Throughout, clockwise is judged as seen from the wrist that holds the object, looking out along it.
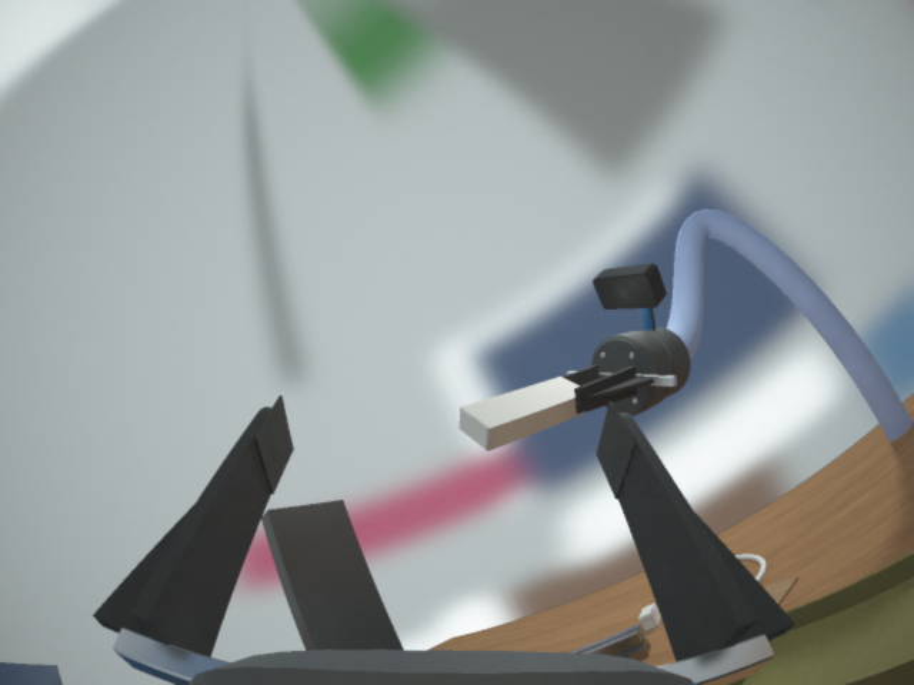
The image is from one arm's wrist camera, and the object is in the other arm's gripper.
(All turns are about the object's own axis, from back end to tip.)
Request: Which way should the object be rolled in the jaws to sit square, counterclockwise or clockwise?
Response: clockwise
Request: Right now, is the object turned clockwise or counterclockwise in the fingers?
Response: counterclockwise
